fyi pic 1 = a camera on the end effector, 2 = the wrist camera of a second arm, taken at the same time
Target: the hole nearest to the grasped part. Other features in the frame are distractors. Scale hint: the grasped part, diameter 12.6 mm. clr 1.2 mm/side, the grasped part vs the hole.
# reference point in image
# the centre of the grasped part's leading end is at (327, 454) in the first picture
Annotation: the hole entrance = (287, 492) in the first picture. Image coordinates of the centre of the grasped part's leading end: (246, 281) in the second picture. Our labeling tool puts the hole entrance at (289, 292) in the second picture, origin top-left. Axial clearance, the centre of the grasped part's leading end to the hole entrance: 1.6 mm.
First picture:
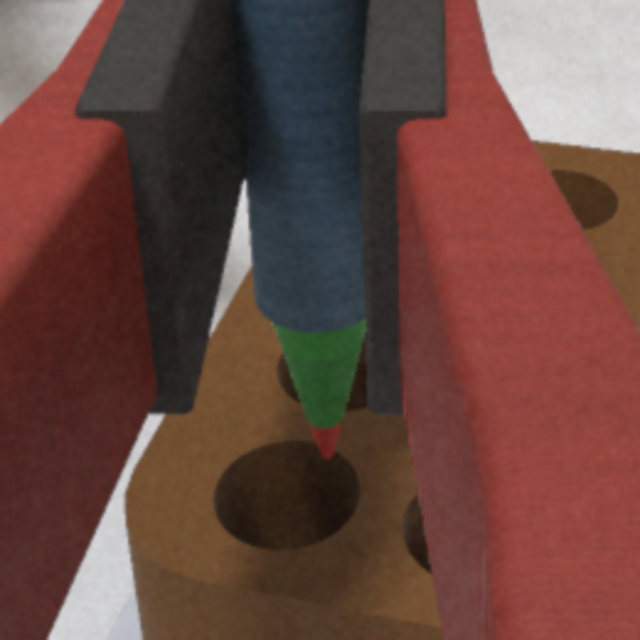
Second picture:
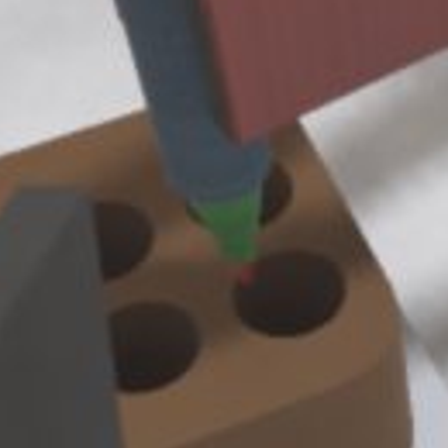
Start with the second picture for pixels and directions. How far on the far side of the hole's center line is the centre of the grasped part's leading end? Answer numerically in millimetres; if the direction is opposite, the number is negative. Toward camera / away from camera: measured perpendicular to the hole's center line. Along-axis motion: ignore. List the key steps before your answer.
The second picture: bottom at (246, 281), hole at (289, 292)
The first picture: bottom at (327, 454), hole at (287, 492)
Let g be the gap along the axis, d the offset away from the second picture's camera, and s the offset to the right in the second picture
s ≈ -5.0 mm
In the second picture it looks 2.6 mm out along the axis: 0.65 g + 0.76 d + 0.01 s = 2.6
In the first picture it looks 3.4 mm out along the axis: 0.7 g - 0.37 d - 0.61 s = 3.4
Solving: g = 1.6 mm, d = 2.1 mm
Answer: 2.1
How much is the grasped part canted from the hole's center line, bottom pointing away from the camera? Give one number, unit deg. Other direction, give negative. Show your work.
Bottom at (246, 281)
30 mm back along its center line: (205, 112)
If it were straight, that would be at (205, 112)
The difference has a component of 0.0 px toward the camera
At about 5.97 px/mm, that's 0.0 / 5.97 = 0.0 mm
Its upper end leans asin(0.0 / 30) = 0° that way
Answer: 0
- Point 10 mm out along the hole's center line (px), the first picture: (282, 419)
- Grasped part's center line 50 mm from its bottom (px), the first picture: (306, 27)
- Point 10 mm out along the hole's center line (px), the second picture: (278, 241)
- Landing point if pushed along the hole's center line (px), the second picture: (248, 289)
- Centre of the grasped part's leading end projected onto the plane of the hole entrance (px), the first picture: (327, 466)
